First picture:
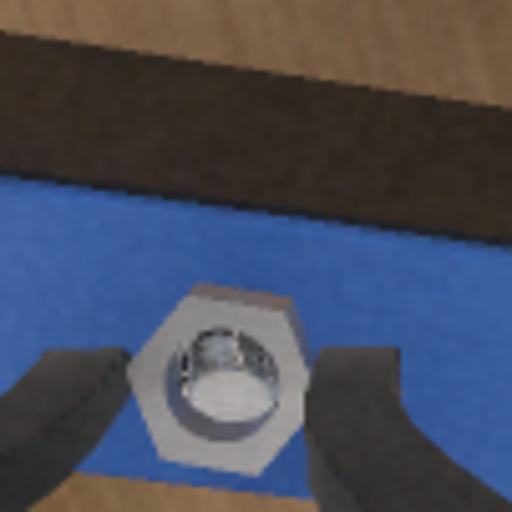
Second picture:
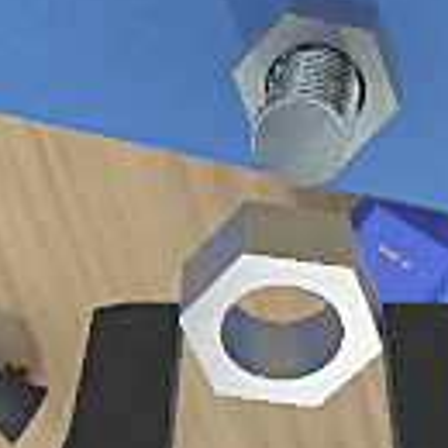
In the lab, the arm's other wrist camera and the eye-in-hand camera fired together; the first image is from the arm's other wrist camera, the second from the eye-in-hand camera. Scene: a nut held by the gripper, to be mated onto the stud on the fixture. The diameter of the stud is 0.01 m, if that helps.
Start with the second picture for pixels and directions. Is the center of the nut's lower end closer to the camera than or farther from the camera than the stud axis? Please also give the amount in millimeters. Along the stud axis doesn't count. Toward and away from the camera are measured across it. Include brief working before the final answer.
The second picture: leading end at (281, 276), stud at (300, 143)
The first picture: leading end at (232, 367), stud at (230, 411)
Let g be the gap along the axis, d the offset away from the second picture's camera, and s the offset to the right in the second picture
s ≈ 1.6 mm
In the second picture it looks 12.3 mm out along the axis: 0.44 g + 0.9 d - 0.01 s = 12.3
In the first picture it looks -4.3 mm out along the axis: 0.32 g - 0.92 d - 0.24 s = -4.3
Solving: g = 11.3 mm, d = 8.2 mm
=> farther, 8.2 mm
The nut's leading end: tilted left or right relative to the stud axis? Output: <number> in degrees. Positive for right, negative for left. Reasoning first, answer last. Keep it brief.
Leading end at (281, 276)
10 mm back along its center line: (282, 344)
If it were straight, that would be at (266, 335)
The difference has a component of 17.5 px right
At about 11.56 px/mm, that's 17.5 / 11.56 = 1.5 mm
Its back end leans asin(1.5 / 10) = 9° that way, so its leading end points left
=> -9
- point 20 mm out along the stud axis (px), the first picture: (234, 477)
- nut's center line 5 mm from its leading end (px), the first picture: (226, 378)
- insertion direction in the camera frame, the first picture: [-0.11, -0.22, 0.97]
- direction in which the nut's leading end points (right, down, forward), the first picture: [0.02, -0.13, 0.99]
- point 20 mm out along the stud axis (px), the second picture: (271, 244)
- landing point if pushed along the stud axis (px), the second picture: (296, 218)
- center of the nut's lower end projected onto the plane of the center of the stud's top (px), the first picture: (230, 336)
